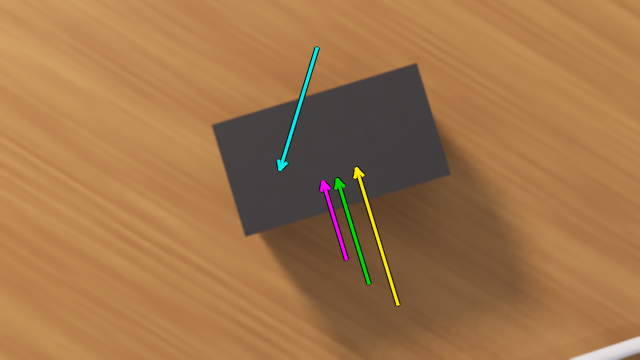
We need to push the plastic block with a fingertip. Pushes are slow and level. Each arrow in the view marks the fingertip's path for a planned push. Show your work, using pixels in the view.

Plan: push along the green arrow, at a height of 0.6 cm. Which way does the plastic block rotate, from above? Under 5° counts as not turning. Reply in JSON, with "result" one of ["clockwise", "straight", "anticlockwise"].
Center of mass: [330, 152]
Path: [368, 283] to [337, 179]
The line of the push goes through the center of mass.
That leaves almost no lever to turn it.
Answer: {"result": "straight"}
